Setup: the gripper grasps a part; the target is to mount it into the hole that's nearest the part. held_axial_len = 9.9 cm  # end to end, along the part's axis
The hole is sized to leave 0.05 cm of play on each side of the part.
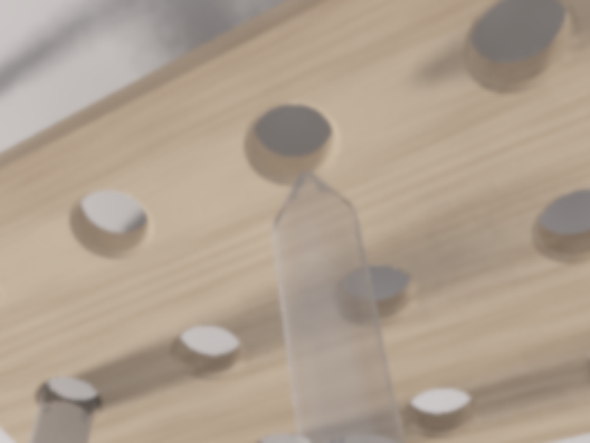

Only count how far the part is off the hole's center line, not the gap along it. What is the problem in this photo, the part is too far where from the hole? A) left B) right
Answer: B
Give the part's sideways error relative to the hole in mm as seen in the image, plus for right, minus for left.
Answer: +2 mm
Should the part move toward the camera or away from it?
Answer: away
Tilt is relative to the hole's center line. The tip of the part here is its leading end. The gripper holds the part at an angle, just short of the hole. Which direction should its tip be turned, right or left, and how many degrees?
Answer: Right, 9 degrees
